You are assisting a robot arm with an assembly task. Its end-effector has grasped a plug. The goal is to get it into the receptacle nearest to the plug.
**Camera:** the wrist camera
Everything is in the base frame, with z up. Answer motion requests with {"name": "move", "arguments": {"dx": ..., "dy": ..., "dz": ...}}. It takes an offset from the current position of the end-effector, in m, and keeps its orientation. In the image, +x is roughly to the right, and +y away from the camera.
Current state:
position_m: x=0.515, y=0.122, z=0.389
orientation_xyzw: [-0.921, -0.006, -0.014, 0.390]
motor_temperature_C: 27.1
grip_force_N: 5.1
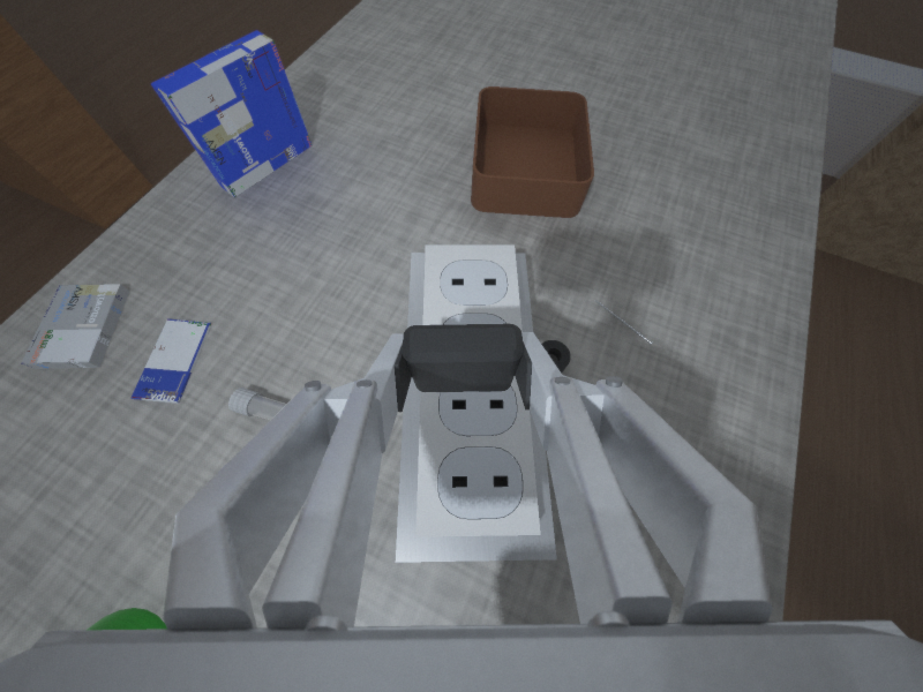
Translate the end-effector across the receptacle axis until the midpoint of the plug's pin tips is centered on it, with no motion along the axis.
{"name": "move", "arguments": {"dx": 0.009, "dy": 0.000, "dz": 0.000}}
